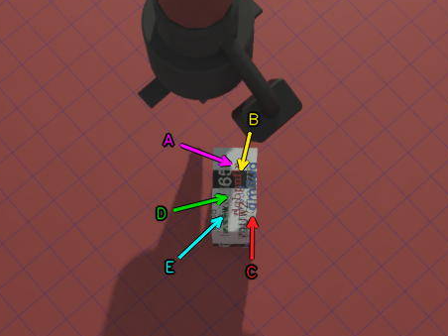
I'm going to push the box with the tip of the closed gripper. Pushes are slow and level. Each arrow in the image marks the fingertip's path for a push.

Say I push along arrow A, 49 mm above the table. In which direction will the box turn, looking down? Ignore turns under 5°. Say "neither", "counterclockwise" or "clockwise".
clockwise
